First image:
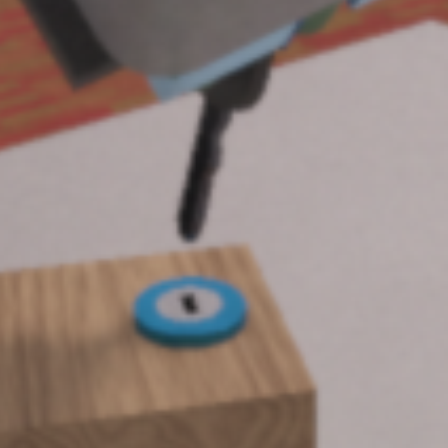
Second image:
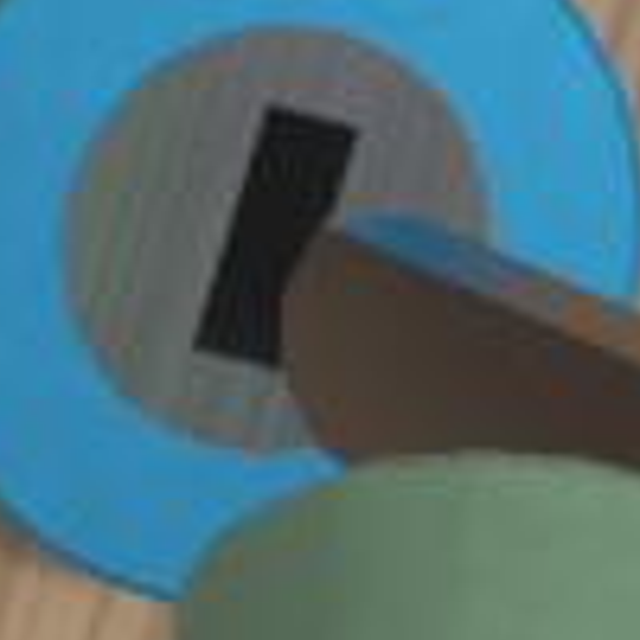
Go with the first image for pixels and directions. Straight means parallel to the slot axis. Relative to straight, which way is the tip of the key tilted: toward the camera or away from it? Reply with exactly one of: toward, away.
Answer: toward

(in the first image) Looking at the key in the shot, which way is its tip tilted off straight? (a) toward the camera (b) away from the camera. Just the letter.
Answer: a

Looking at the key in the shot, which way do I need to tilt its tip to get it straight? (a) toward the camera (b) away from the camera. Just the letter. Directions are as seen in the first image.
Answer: b

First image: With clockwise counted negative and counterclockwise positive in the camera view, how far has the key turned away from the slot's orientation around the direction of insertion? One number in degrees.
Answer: +17°

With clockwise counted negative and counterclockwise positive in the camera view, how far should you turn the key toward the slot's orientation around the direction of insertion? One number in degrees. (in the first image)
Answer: -17°

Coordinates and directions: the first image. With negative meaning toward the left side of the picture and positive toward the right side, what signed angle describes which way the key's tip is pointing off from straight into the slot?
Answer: -14°

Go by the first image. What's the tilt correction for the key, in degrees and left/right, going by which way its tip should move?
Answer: 14° right

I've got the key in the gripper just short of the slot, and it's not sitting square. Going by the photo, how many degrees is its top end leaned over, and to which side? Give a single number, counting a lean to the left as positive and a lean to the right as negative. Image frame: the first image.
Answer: -14°
